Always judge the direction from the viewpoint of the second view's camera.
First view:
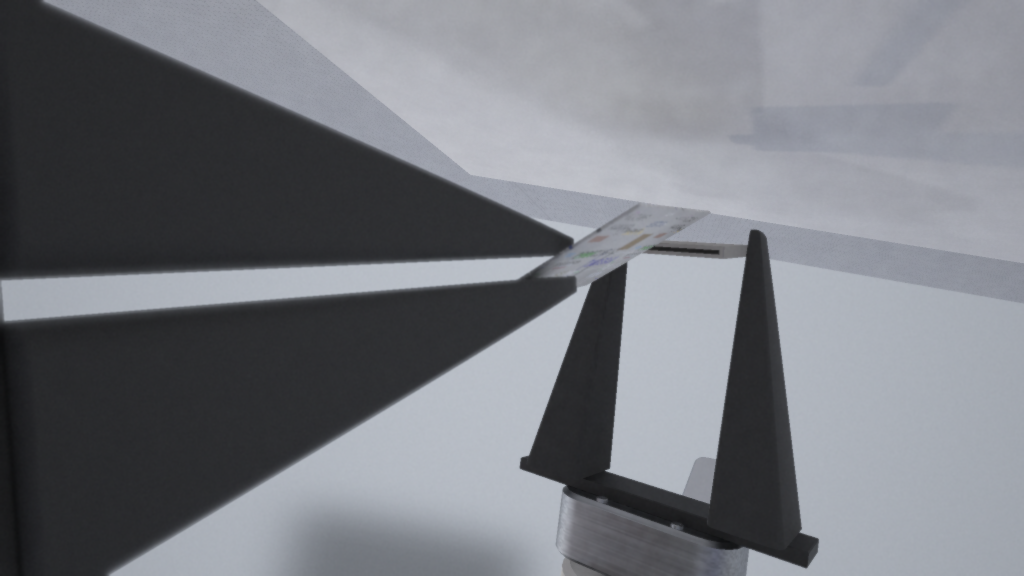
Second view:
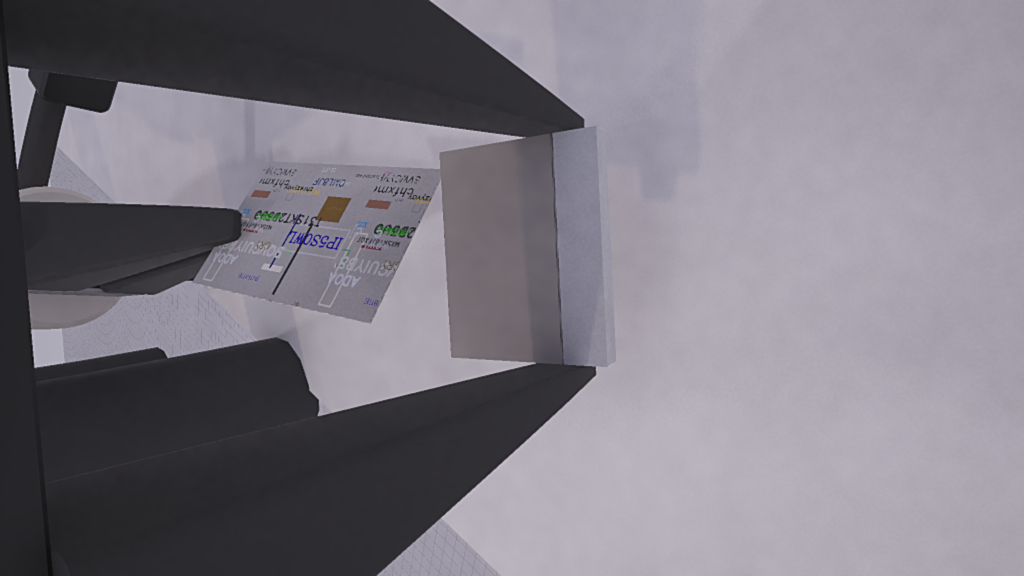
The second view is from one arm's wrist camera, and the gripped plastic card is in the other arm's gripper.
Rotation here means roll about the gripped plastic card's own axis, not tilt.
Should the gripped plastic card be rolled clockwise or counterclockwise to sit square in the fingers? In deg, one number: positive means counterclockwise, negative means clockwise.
+26

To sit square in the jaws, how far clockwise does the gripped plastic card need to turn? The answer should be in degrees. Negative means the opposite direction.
-26
